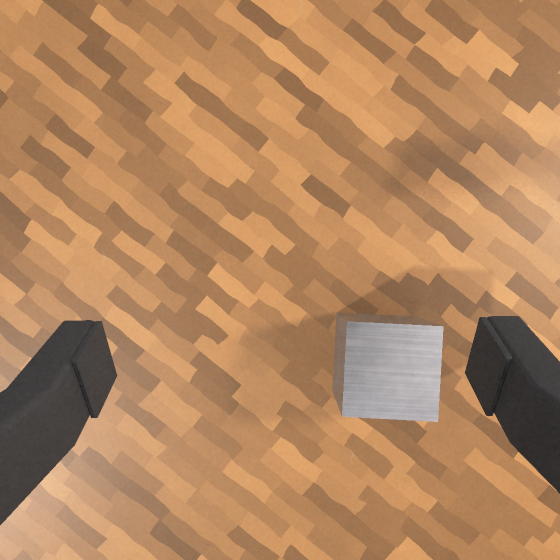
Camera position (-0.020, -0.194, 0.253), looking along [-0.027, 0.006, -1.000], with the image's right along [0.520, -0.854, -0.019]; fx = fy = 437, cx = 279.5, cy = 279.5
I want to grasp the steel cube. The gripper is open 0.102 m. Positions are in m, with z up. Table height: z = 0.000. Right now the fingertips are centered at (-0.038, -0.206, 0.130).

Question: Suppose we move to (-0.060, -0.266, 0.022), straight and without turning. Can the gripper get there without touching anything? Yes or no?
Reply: Yes
